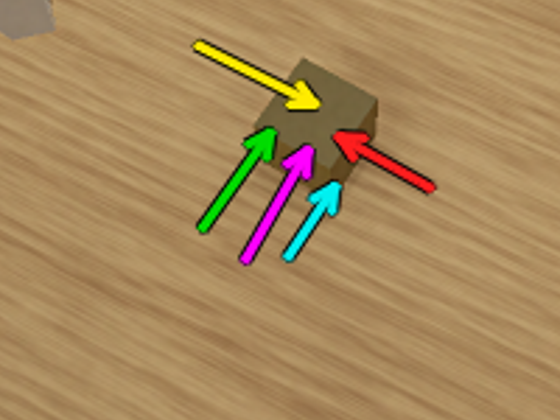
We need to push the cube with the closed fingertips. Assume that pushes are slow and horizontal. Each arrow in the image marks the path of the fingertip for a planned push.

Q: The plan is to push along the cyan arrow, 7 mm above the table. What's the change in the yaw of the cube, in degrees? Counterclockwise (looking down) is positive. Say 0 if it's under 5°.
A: 30
